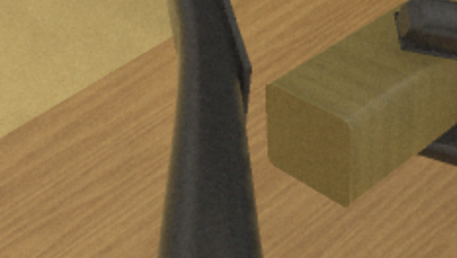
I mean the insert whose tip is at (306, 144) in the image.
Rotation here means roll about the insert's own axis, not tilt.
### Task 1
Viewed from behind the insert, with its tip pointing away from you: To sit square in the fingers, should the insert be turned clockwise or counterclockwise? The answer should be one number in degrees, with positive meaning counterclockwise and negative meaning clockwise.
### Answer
23
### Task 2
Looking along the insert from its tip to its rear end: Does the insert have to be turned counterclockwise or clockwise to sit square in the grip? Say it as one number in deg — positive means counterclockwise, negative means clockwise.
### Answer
-23
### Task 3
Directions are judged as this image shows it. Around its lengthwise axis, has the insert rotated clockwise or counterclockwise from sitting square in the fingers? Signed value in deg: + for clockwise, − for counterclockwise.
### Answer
-23
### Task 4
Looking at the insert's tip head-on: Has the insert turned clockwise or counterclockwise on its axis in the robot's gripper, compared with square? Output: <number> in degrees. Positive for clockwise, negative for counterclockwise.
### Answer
-23
